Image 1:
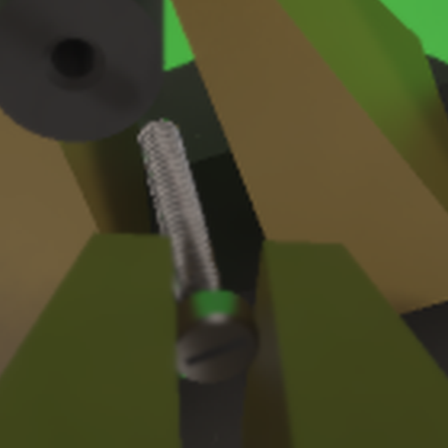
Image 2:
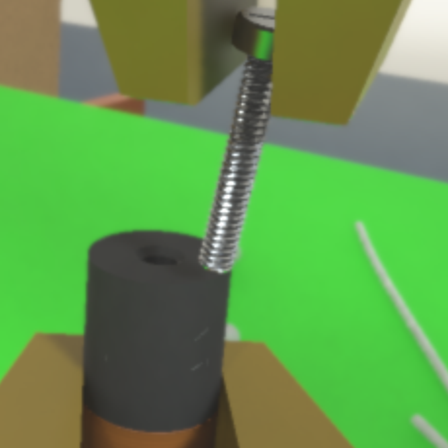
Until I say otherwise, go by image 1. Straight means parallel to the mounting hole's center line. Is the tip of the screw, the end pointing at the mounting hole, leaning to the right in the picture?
No
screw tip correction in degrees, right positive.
9
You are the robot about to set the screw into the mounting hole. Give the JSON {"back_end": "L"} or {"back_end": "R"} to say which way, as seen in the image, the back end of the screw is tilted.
{"back_end": "R"}
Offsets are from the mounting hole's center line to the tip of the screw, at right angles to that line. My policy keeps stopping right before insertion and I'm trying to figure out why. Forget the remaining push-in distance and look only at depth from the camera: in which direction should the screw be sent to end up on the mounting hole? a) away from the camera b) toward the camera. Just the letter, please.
b
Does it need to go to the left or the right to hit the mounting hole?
left
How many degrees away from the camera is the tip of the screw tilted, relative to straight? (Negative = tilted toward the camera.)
-7°
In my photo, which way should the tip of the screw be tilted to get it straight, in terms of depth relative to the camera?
Away from the camera
